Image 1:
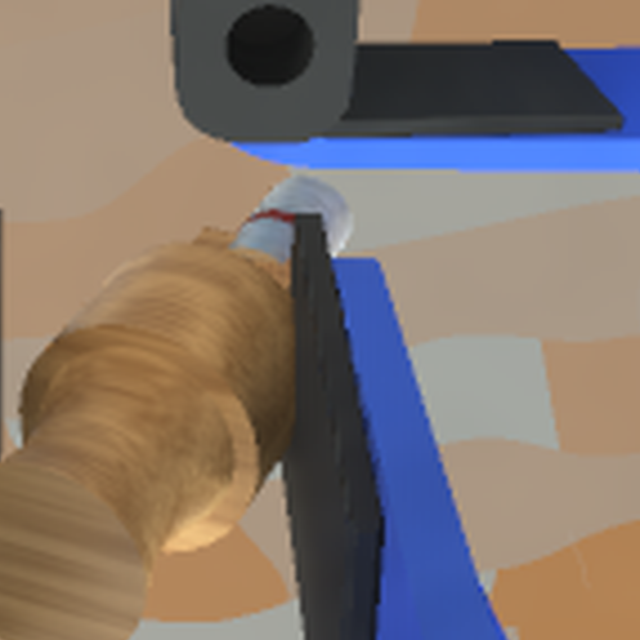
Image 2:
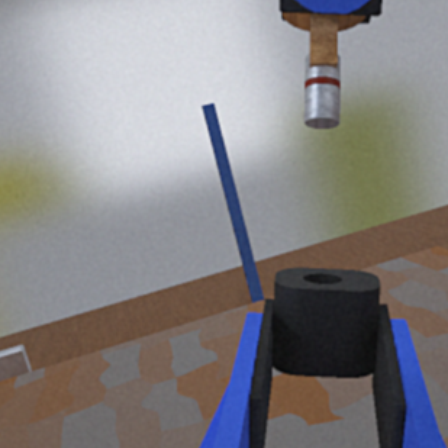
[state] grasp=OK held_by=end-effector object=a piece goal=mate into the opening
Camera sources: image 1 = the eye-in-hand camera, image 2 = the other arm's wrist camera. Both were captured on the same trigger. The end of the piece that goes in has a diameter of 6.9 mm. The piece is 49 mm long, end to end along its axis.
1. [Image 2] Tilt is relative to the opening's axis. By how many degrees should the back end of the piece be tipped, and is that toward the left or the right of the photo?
2°, toward the right.
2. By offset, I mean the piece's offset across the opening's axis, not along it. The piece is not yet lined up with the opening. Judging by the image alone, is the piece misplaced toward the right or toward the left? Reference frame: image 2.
Toward the left
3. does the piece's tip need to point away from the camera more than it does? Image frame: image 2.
yes
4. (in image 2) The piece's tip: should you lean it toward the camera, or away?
away
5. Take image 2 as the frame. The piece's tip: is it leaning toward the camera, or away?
toward
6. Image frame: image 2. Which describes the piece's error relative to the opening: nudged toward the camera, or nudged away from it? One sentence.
It's nudged toward the camera.
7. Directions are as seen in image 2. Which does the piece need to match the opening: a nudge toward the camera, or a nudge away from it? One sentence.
It needs a nudge away from the camera.
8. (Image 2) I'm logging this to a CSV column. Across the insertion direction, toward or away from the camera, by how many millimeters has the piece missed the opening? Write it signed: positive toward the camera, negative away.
1
